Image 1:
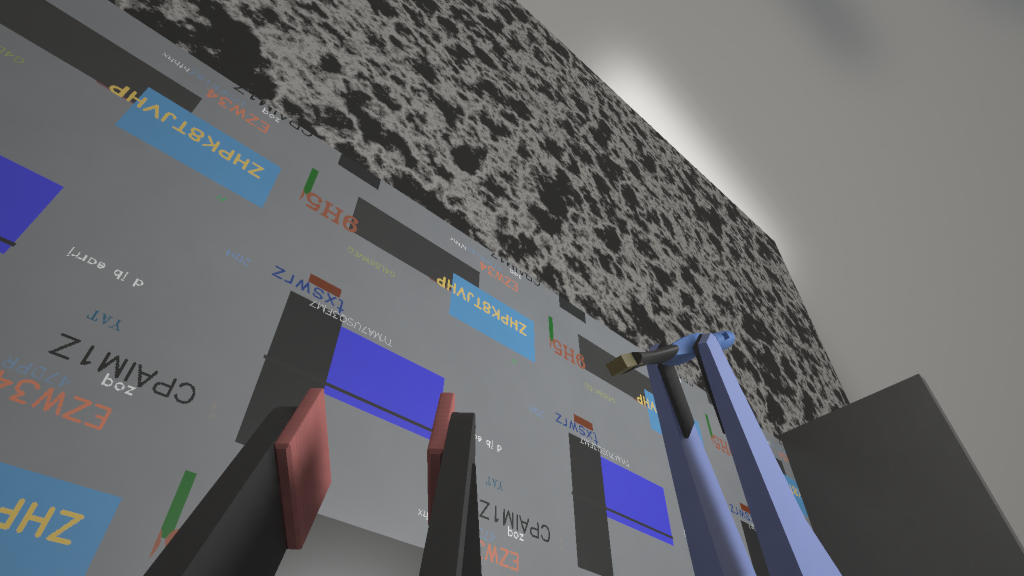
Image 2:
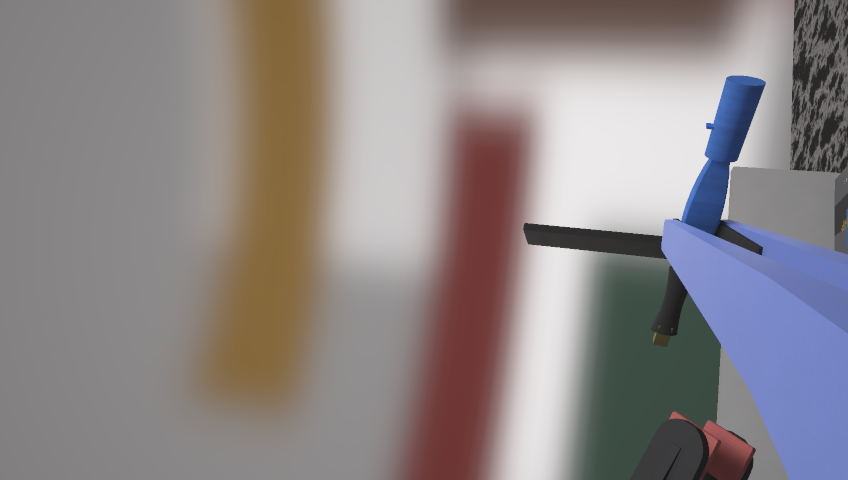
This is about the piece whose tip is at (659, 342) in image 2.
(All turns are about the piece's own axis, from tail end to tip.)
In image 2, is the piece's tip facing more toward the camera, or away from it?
Away
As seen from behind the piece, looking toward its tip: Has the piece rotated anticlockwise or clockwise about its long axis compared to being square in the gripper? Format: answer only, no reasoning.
Clockwise
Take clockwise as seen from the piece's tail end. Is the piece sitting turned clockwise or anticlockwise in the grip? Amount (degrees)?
Clockwise, 18 deg
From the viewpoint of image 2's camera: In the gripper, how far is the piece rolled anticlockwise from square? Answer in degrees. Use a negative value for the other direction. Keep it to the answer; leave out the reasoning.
-18
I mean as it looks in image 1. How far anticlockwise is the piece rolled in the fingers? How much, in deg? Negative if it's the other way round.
18
